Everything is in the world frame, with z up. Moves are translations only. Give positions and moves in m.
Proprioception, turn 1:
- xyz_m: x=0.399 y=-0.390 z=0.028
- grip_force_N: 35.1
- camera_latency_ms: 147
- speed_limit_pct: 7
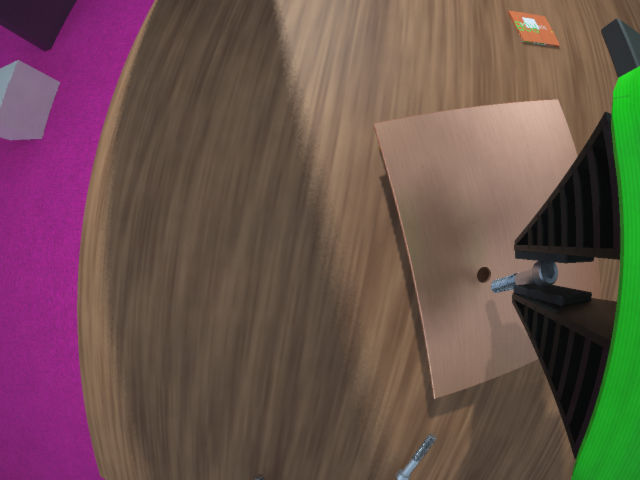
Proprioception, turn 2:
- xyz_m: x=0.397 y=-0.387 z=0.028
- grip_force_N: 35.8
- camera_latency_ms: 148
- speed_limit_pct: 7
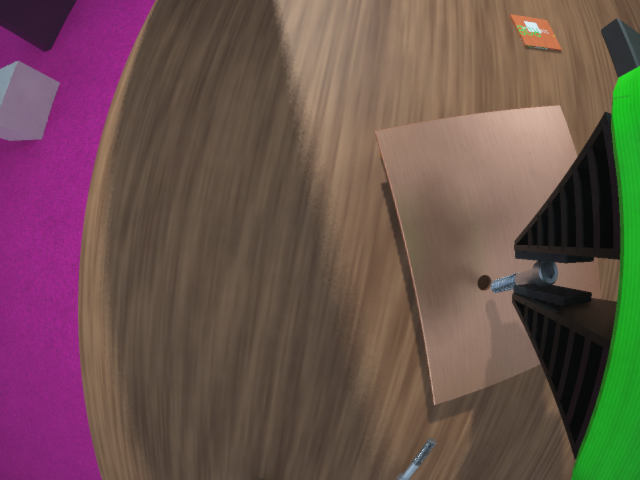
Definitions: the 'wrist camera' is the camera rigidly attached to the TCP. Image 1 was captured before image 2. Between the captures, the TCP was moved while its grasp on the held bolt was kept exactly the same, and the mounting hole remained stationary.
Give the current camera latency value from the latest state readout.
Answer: 148 ms
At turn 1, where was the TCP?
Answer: x=0.399 y=-0.390 z=0.028
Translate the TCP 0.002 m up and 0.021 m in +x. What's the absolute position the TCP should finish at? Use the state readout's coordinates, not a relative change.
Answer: x=0.418 y=-0.387 z=0.030
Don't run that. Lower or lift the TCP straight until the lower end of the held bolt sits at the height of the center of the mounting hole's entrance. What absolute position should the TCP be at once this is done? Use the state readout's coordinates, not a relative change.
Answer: x=0.397 y=-0.387 z=0.019
